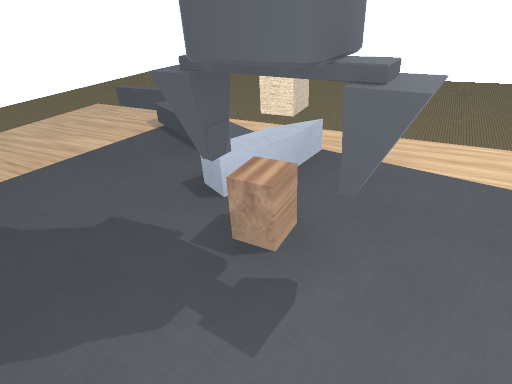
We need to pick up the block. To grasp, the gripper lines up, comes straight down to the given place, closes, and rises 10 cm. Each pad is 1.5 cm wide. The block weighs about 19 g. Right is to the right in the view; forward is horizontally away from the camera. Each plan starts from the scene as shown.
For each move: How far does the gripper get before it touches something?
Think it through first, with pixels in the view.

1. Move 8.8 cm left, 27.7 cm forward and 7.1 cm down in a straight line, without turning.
Path of the gripper's tip: (276, 169) to (198, 130)
Height above the table: 5.1 cm to -2.1 cm
After 5.1 cm, a finger hits the block at (289, 170).
Answer: About 5.1 cm

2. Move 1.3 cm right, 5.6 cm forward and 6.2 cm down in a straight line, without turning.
Path of the gripper's tip: (276, 169) to (292, 214)
Height above the table: 5.1 cm to -1.1 cm
After 5.6 cm, a finger hits the hammer at (235, 154).
Answer: About 5.6 cm
